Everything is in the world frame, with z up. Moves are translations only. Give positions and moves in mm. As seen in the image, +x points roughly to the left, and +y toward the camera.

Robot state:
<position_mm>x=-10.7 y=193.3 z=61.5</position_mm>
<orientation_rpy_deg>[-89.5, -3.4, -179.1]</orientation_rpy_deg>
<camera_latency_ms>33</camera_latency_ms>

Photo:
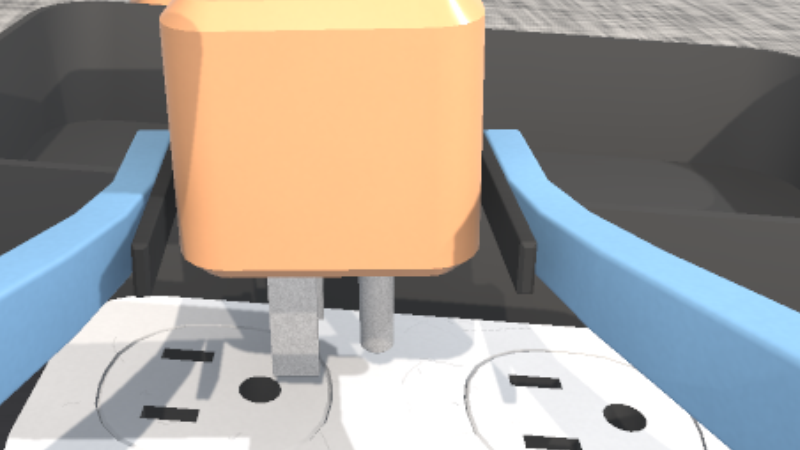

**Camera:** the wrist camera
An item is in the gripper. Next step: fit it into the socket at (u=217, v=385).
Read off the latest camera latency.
33 ms
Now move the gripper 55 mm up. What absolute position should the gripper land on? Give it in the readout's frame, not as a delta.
x=-10.7 y=193.3 z=116.5
